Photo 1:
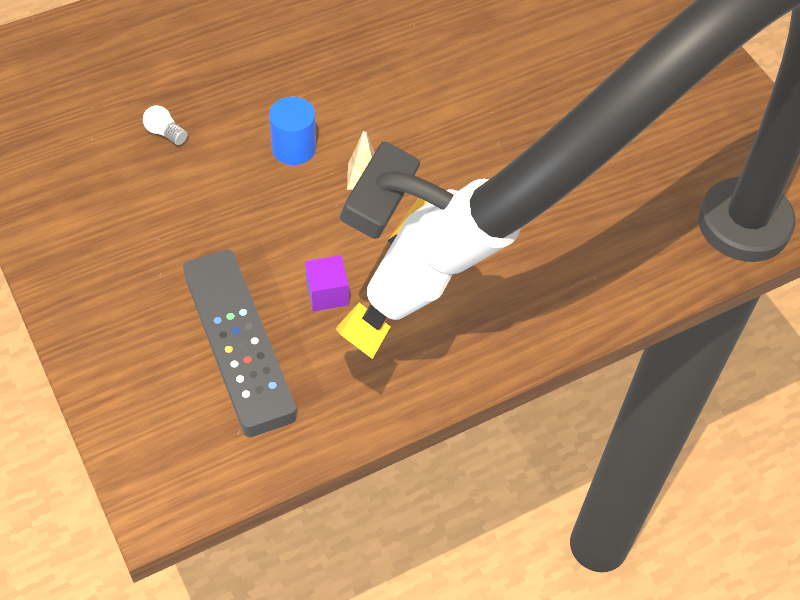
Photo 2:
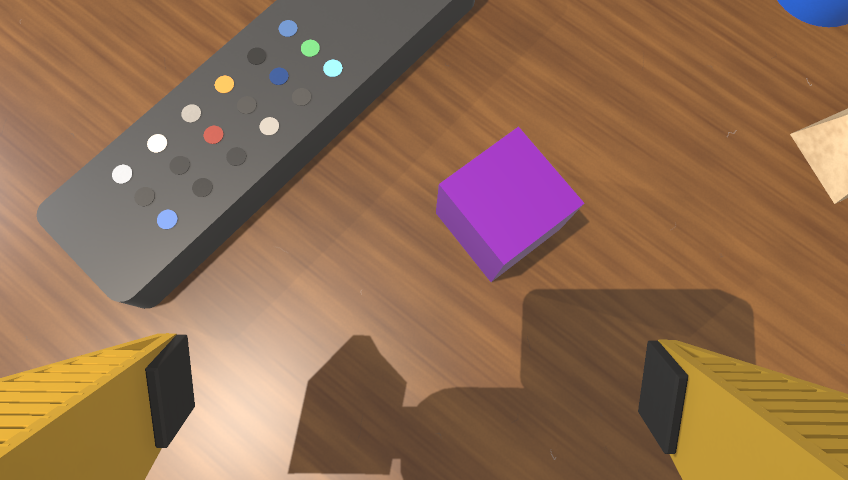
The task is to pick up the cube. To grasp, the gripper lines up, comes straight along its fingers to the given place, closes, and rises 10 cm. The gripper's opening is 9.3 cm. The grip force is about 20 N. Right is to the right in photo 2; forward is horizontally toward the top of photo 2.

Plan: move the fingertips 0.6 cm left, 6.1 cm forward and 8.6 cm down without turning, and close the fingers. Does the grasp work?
No.

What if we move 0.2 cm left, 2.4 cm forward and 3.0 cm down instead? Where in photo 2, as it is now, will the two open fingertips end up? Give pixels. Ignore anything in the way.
[236, 280] and [586, 285]

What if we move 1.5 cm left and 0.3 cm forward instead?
[121, 354] and [568, 360]

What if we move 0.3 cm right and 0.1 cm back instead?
[207, 374] and [657, 379]

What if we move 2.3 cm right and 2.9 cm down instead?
[326, 372] and [689, 377]
